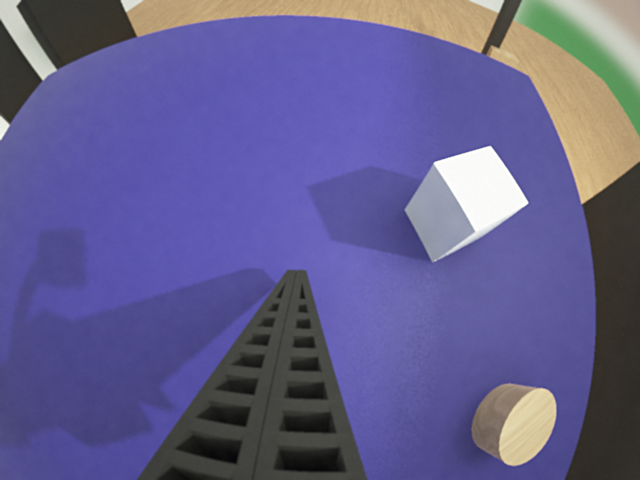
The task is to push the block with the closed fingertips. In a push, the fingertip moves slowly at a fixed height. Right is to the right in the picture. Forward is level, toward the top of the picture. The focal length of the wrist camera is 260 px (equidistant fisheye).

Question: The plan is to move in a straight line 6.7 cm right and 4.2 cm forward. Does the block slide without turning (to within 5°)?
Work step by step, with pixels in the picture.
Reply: The push goes from (297, 278) to (430, 196).
In the picture, it goes mostly right.
The center of mass is at (463, 206). Projected to the push's height, it's at (457, 212).
The push's line passes above the center of mass.
Pushing right, above the center of mass, turns it clockwise.
Answer: No.

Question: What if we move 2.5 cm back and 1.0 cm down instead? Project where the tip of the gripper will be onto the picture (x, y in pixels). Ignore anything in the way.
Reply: (298, 337)

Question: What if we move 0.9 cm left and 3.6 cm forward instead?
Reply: (281, 204)
